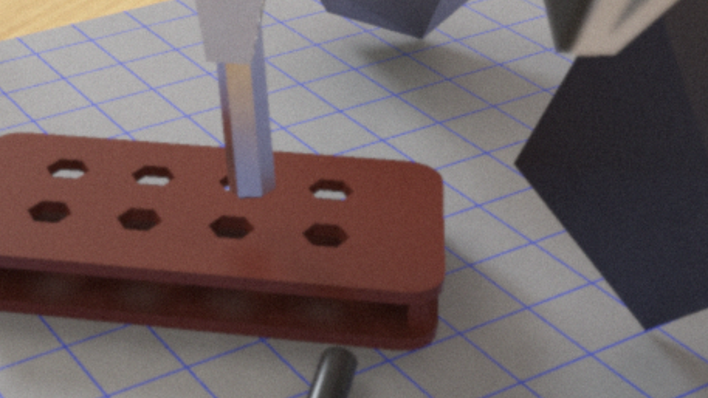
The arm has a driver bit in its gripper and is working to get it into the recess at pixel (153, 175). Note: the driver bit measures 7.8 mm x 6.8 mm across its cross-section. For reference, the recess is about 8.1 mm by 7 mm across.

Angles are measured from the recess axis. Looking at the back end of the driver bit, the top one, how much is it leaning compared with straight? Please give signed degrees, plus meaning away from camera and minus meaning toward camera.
+9°
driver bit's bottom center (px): (252, 191)
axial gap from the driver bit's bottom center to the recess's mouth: 7.2 mm
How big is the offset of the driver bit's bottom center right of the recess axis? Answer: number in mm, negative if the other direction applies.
+17.2
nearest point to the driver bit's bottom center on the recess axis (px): (153, 140)
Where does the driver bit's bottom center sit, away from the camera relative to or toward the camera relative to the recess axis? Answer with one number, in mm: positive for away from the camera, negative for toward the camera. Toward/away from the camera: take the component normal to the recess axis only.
-16.6
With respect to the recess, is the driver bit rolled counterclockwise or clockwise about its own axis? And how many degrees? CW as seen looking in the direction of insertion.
0°
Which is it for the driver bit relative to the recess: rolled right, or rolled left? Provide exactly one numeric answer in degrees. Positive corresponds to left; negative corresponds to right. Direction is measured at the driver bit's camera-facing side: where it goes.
0
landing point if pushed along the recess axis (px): (250, 227)
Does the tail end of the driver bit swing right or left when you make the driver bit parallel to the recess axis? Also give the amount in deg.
7° right
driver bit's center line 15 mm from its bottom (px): (244, 106)
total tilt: 12°
